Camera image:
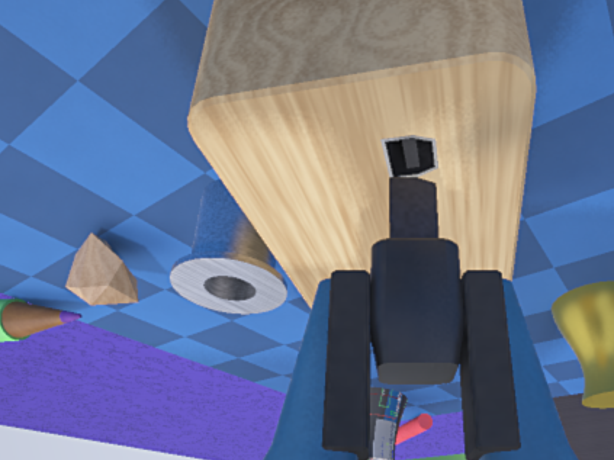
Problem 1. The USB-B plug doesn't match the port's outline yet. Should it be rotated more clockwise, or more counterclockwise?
It should be rotated more counterclockwise.

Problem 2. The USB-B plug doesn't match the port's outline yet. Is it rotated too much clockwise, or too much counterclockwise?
It's rotated too much clockwise.
